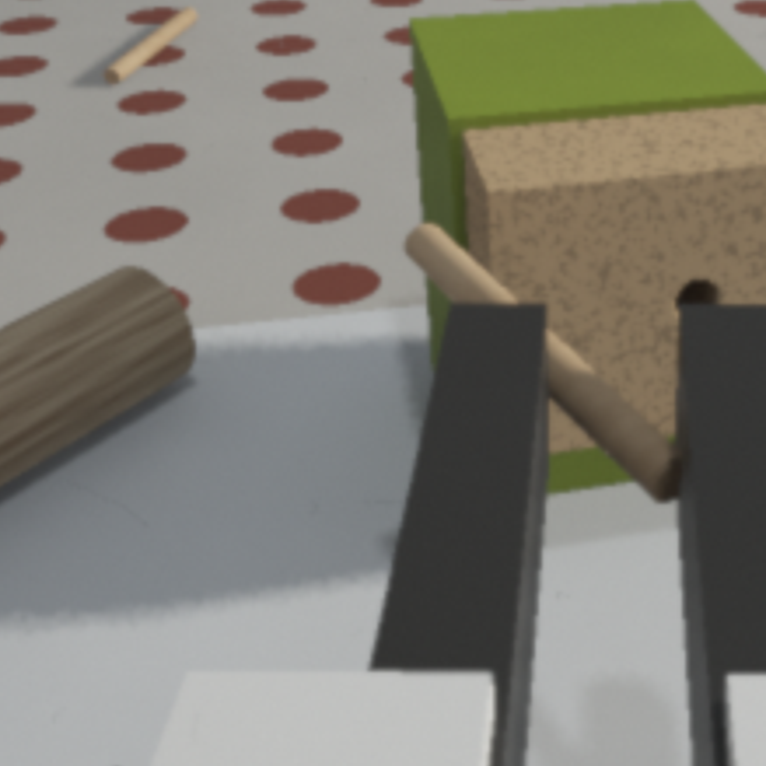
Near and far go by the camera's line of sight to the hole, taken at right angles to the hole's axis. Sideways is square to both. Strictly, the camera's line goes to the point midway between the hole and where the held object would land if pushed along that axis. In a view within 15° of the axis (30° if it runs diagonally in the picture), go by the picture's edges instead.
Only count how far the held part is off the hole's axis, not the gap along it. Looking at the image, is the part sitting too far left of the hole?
Yes
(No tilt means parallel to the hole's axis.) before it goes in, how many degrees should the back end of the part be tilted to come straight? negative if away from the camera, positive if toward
+7°
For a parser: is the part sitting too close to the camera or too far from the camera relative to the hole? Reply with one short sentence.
It is too close to the camera.
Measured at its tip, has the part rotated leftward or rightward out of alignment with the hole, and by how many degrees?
Leftward, 16°
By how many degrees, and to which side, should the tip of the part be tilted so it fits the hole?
16° to the right
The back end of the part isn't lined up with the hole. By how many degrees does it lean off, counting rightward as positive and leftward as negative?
+16°
